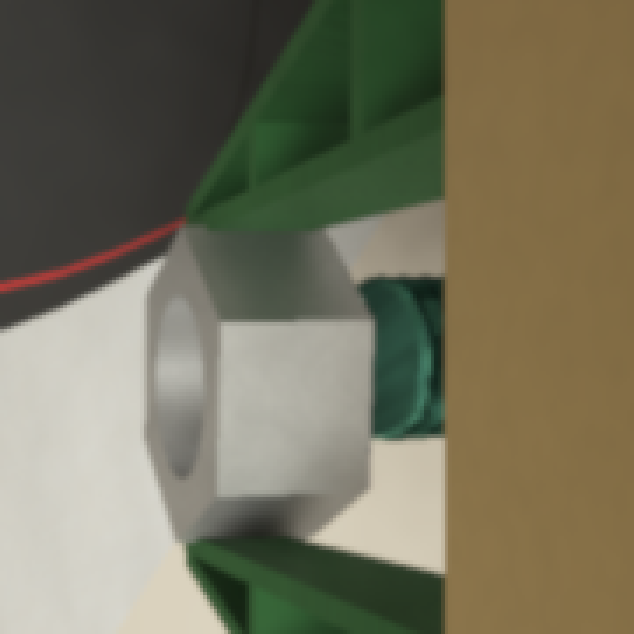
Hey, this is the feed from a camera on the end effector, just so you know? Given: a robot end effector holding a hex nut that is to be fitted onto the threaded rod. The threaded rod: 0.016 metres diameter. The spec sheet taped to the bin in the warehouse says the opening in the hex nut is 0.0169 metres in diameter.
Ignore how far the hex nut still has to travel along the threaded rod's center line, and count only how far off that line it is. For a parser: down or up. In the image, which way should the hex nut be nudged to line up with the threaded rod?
up
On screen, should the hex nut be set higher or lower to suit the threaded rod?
higher
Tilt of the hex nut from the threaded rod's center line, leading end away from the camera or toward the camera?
Toward
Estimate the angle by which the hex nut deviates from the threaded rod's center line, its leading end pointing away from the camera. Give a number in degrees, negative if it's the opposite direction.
-14
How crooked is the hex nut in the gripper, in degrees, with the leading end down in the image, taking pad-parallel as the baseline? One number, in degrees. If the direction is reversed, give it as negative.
-1
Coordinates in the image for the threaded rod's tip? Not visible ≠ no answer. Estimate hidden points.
(371, 359)
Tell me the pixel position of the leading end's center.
(320, 384)
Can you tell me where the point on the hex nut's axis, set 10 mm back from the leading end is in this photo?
(216, 386)
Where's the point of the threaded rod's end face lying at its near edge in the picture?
(419, 356)
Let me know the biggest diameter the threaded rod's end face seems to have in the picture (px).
153
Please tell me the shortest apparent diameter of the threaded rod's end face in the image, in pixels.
93
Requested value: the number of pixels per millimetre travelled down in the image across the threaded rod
10.6
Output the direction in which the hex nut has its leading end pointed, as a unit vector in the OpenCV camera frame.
[0.99, -0.02, 0.15]
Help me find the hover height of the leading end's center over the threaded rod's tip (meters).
0.0058
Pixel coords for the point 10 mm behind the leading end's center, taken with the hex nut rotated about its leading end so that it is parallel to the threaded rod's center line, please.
(227, 387)
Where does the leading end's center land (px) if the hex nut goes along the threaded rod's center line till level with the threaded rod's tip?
(371, 381)
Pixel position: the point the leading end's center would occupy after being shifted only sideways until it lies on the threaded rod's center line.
(319, 361)
